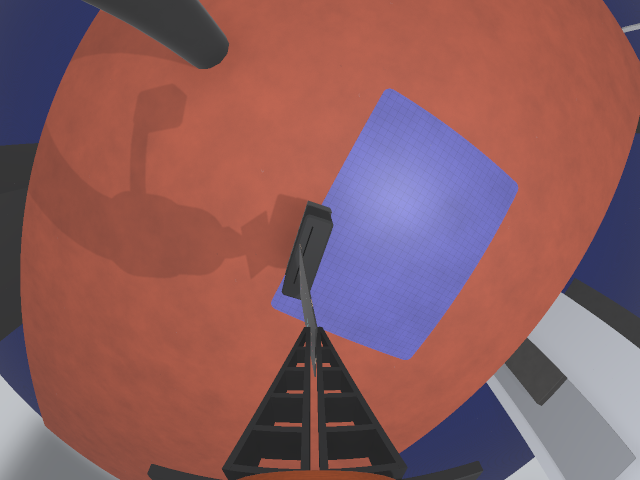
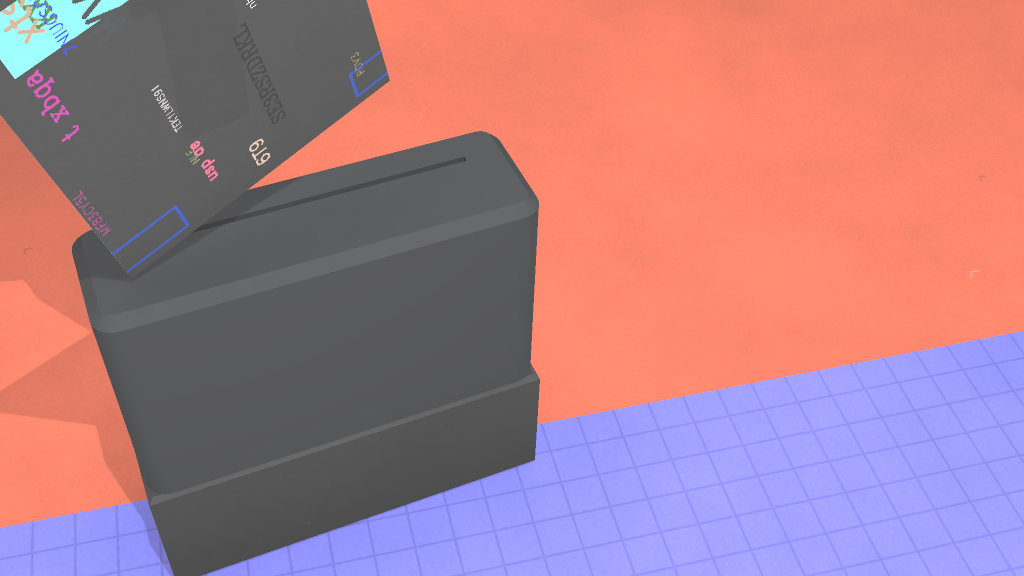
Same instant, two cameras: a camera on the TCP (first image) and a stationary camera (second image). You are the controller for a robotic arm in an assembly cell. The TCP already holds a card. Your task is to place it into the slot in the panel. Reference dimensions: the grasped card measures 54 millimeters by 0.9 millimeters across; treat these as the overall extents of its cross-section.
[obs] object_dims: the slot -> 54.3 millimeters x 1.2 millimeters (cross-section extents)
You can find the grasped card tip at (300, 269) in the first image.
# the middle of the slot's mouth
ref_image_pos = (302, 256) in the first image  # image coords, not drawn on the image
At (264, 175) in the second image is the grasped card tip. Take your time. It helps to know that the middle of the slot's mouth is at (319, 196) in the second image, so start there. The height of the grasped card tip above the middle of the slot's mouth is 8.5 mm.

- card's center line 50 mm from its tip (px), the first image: (307, 313)
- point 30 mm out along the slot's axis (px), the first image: (301, 269)
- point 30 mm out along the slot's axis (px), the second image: (301, 53)
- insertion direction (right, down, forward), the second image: [-0.02, 0.69, 0.73]
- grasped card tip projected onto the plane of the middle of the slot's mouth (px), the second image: (270, 212)
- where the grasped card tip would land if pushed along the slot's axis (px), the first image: (300, 265)

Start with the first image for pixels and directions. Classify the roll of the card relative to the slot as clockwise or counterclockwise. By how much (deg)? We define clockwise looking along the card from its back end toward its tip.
counterclockwise, 18 degrees

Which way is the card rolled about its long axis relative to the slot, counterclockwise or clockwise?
counterclockwise

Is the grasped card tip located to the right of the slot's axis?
no

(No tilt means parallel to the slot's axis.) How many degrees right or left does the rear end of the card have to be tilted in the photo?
10° left.

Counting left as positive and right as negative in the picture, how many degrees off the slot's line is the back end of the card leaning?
-10°

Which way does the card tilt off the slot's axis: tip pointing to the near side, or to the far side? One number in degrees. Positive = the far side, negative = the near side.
-15

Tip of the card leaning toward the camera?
Yes

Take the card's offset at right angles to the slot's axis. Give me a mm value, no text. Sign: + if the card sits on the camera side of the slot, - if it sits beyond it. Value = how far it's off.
-9
